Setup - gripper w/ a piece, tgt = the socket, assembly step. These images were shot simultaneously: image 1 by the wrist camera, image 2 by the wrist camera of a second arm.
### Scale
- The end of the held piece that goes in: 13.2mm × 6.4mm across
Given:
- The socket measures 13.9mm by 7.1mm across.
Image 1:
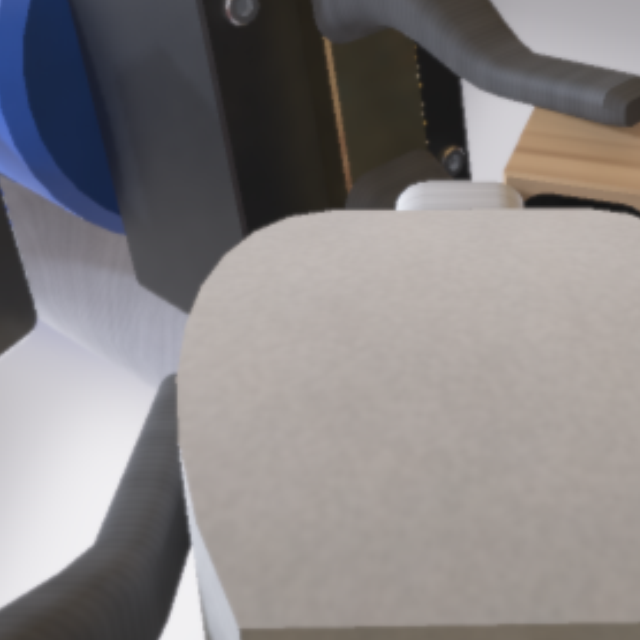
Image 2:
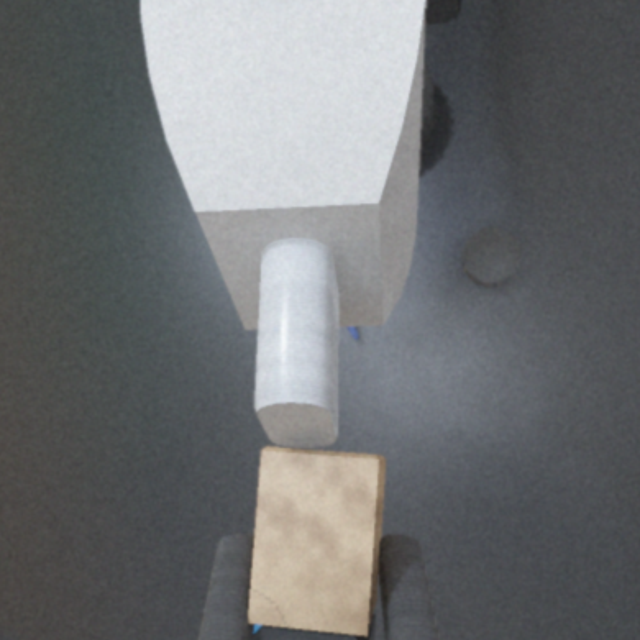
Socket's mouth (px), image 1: (584, 229)
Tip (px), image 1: (460, 208)
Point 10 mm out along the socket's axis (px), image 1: (566, 285)
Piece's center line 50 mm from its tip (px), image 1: (462, 583)
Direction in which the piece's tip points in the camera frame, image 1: [-0.02, -0.39, 0.92]
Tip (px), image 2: (298, 427)
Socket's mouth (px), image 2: (330, 451)
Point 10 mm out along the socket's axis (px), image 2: (337, 355)
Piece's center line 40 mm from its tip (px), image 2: (306, 69)
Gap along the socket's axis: 1.9 mm
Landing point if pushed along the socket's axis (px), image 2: (296, 448)
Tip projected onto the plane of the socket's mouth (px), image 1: (465, 199)

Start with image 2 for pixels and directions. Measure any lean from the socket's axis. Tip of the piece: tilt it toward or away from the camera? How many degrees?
Away, 16°

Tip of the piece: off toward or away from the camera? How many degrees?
Toward, 16°

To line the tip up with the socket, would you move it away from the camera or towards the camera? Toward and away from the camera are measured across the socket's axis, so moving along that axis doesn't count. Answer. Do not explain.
Away

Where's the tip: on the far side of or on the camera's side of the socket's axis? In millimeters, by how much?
Camera's side, 12.5 mm

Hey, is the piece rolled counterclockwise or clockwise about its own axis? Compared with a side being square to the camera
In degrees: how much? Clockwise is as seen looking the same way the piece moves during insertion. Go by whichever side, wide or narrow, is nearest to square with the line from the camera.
Clockwise, 7 degrees

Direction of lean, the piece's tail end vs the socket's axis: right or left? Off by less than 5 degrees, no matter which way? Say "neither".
neither

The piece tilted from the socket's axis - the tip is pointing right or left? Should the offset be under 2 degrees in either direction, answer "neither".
Right
